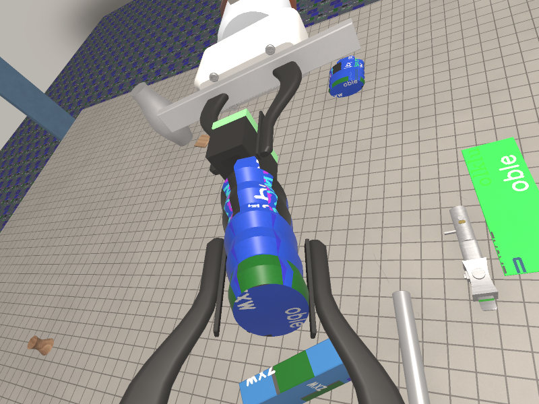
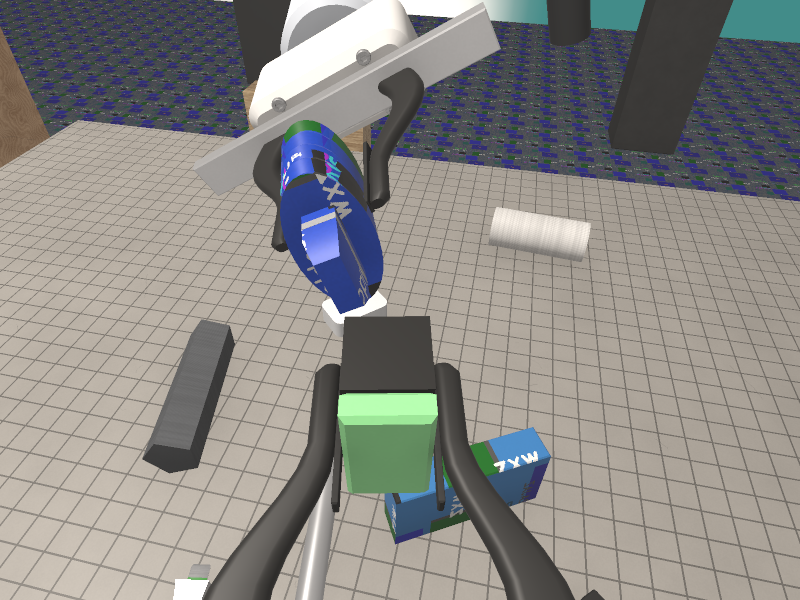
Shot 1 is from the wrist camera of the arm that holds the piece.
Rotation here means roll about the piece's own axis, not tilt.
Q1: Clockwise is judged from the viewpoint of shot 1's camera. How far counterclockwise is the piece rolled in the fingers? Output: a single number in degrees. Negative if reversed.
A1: +10
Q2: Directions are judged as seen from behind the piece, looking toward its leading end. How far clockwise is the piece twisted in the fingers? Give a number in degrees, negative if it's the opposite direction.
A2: -10
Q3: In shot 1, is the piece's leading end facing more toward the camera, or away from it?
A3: Away
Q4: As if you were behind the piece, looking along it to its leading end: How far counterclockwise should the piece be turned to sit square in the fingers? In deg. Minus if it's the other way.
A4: -10
